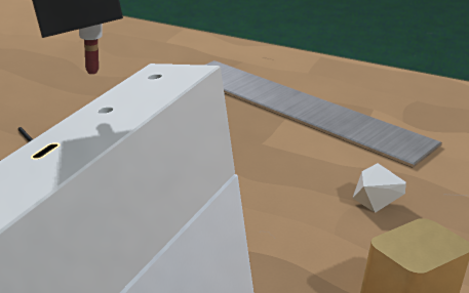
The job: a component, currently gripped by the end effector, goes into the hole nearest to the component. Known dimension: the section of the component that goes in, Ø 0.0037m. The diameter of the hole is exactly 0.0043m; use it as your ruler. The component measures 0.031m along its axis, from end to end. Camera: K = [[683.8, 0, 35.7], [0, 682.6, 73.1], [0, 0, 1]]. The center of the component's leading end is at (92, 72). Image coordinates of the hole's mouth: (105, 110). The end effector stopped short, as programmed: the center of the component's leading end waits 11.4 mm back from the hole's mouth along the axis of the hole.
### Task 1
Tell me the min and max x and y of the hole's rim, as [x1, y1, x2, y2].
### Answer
[98, 107, 112, 113]
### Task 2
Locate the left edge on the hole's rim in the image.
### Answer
(98, 111)
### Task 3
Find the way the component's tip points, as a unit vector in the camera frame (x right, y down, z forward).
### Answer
[0.08, 0.91, 0.42]
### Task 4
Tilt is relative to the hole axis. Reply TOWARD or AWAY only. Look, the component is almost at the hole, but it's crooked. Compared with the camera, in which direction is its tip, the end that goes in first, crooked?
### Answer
AWAY
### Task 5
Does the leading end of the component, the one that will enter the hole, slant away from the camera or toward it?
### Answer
away
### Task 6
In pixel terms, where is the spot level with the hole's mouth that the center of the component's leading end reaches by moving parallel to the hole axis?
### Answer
(99, 110)
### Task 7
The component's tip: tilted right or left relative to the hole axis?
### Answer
left
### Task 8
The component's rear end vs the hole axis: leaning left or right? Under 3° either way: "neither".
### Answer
right
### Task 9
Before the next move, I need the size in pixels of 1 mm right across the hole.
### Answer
3.6
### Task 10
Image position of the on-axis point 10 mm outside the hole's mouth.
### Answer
(99, 76)
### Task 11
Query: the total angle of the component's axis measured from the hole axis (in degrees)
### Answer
11°
